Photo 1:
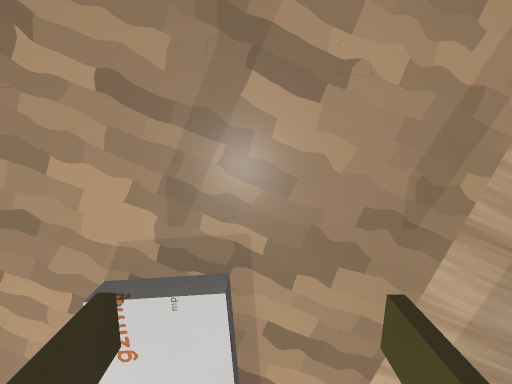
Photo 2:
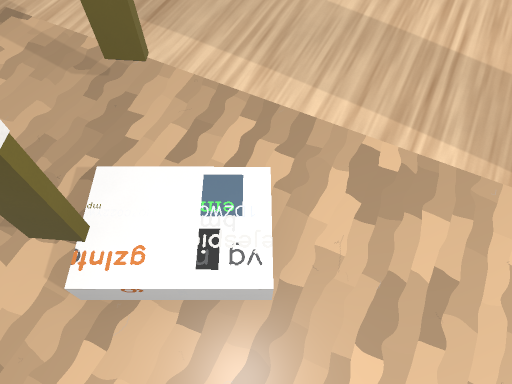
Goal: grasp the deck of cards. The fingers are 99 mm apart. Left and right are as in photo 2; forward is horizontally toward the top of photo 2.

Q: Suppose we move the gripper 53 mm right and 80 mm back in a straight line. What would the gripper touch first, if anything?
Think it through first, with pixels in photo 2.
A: Path of the gripper's tip: (99, 132) to (198, 302)
Height above the table: 30 mm to 30 mm
Nothing is in the way.
Answer: Nothing
